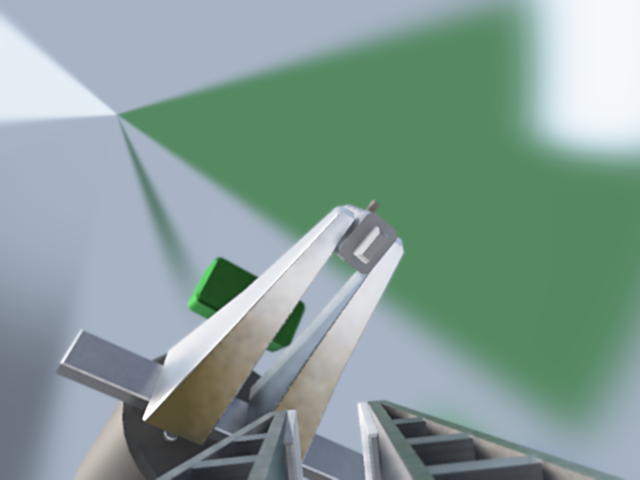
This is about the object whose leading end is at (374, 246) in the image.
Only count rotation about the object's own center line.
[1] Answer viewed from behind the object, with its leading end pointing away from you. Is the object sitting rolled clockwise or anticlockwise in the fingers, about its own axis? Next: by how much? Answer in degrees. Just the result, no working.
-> 10.7° anticlockwise
